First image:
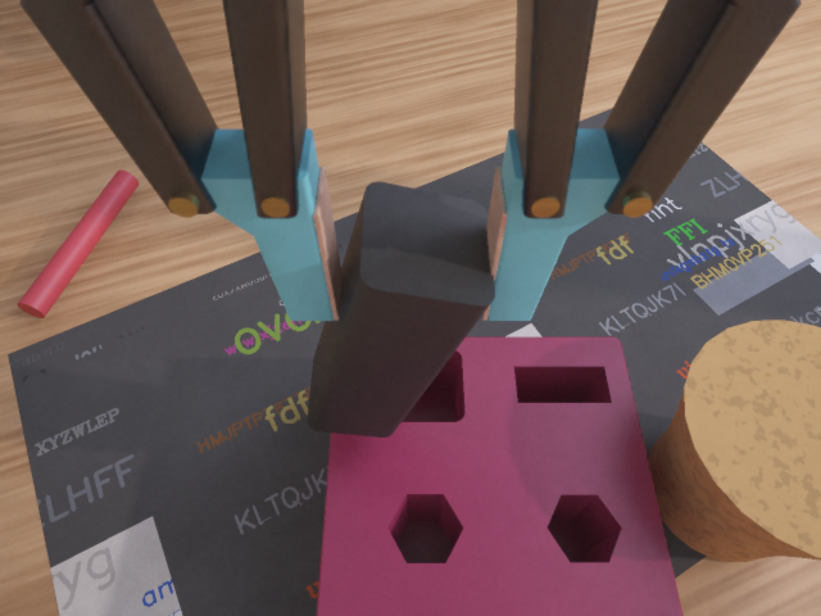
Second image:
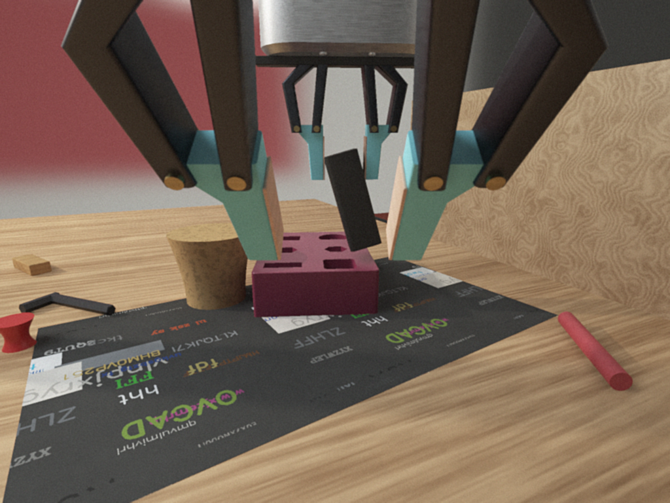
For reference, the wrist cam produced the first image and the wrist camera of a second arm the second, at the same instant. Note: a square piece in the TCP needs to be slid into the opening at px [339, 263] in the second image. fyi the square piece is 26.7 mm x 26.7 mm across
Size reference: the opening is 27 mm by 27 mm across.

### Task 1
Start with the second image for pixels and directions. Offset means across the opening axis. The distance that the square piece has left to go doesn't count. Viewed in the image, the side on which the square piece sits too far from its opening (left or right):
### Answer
Right
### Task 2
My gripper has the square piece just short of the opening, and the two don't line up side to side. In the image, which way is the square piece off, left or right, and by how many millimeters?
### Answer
Right, 21 mm
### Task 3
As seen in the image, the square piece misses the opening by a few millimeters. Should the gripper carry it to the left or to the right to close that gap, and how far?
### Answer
To the left, 21 mm
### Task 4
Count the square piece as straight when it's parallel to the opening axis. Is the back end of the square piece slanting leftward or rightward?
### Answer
It slants leftward.
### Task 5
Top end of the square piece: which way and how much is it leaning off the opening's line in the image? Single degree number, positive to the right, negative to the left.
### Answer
-16°
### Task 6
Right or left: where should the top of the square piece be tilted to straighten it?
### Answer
right
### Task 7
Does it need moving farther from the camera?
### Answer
No.
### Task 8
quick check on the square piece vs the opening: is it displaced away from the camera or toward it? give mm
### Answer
away from the camera, 12 mm
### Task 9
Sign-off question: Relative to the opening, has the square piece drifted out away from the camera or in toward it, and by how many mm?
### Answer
Out away from the camera, 12 mm
